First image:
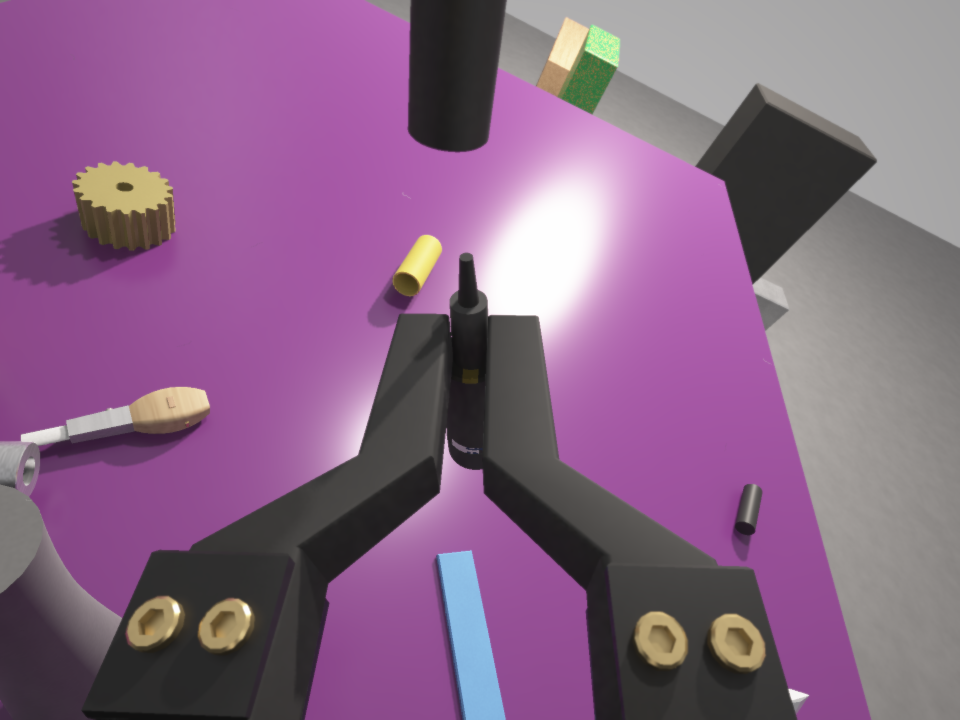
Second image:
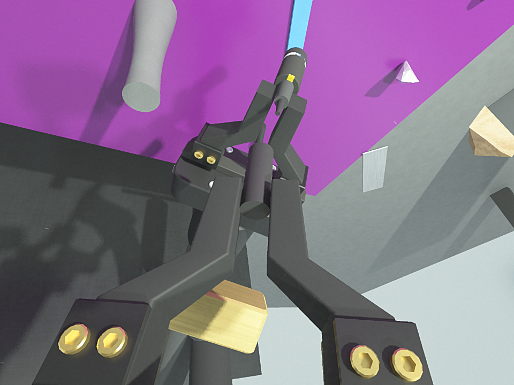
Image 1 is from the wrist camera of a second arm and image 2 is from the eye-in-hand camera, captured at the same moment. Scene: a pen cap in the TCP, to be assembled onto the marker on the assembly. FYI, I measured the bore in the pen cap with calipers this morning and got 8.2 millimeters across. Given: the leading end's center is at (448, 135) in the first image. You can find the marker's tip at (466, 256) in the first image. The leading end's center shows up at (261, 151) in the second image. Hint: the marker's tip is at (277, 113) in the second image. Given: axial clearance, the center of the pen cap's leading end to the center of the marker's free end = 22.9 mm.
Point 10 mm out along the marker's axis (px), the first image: (463, 203)
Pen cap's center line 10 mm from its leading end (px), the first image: (455, 47)
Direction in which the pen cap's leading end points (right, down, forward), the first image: [-0.13, 0.70, 0.71]
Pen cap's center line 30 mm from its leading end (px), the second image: (255, 208)
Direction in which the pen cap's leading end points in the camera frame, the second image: [0.07, -0.73, 0.67]
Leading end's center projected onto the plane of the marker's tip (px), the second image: (271, 120)
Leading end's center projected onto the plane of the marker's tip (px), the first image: (458, 275)

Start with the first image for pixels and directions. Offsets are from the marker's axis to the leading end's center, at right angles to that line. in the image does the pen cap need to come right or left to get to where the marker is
right

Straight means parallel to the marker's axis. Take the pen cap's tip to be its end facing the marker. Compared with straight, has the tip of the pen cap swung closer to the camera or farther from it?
closer

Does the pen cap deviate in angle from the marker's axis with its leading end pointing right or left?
Left

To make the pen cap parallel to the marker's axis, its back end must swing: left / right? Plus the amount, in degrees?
Left, 8 degrees

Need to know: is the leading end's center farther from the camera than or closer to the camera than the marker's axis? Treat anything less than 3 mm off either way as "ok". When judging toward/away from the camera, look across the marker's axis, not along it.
Closer

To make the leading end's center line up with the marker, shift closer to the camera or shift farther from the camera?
Farther
